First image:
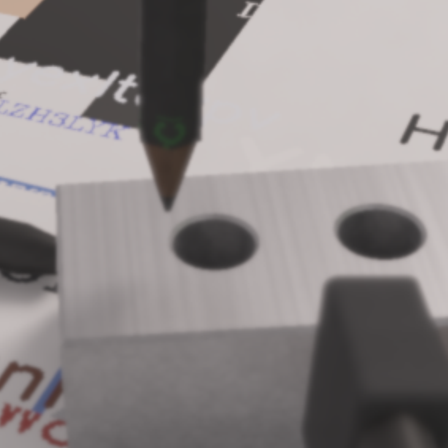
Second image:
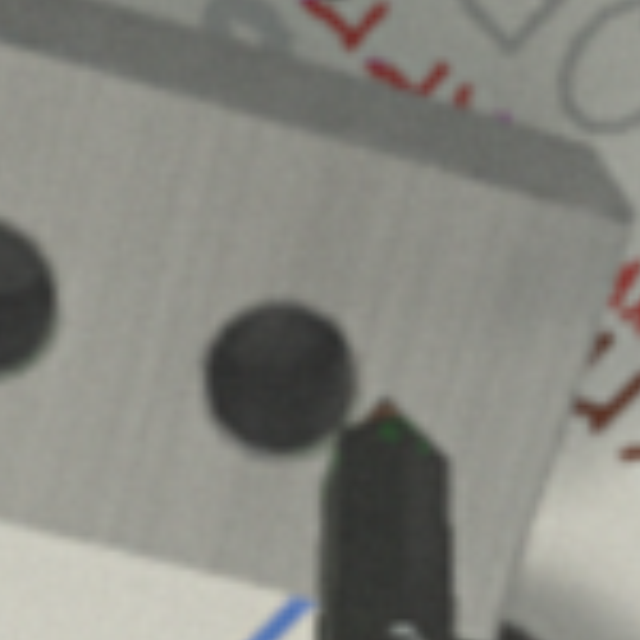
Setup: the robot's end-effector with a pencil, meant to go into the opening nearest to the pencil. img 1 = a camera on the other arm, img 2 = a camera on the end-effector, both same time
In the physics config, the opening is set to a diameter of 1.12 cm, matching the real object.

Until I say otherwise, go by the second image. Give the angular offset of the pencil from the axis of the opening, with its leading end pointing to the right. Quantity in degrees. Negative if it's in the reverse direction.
6
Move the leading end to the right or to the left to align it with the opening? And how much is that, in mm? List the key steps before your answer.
Leading end at [385, 403], opening at [282, 382]
Gap along the axis ≈ 7.7 mm
Pushed straight in, it lands at [376, 371]
Its miss has a component of 94.5 px to the right
Scale that way ≈ 13.73 px/mm
Offset = 94.5 / 13.73 = 6.9 mm
=> left, 6.9 mm
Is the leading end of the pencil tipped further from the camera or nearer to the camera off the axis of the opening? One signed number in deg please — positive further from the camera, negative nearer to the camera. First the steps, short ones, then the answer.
If it were straight, the pencil would be seen about 18° from end-on
It's seen about 24° from end-on
Its rear end leans 24 - 18 = 6° further from the camera, so its leading end points nearer to the camera
=> -6
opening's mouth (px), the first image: [213, 241]
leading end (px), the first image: [167, 210]
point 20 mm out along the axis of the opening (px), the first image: [215, 117]
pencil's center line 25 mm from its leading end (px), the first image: [171, 30]
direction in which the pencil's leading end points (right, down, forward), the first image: [0.03, 0.85, 0.52]
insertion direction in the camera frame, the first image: [0.07, 0.77, 0.63]
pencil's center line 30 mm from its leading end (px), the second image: [385, 604]
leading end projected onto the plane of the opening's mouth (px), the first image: [168, 256]
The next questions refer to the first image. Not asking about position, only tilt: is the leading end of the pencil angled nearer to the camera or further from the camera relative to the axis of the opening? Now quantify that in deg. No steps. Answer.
nearer, 8°
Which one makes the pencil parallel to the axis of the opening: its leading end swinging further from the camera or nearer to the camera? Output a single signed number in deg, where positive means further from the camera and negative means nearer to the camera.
8
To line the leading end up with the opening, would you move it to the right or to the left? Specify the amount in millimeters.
right, 6.1 mm
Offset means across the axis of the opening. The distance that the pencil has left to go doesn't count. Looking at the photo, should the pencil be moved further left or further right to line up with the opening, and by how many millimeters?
Further right, 6.1 mm
